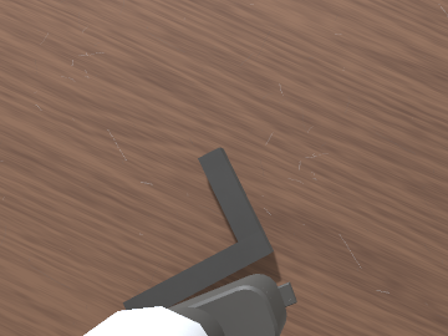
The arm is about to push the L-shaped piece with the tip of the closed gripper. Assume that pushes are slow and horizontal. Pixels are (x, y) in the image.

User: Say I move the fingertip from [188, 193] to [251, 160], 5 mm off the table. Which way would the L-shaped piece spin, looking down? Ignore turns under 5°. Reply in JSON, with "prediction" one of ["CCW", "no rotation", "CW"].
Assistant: {"prediction": "CW"}
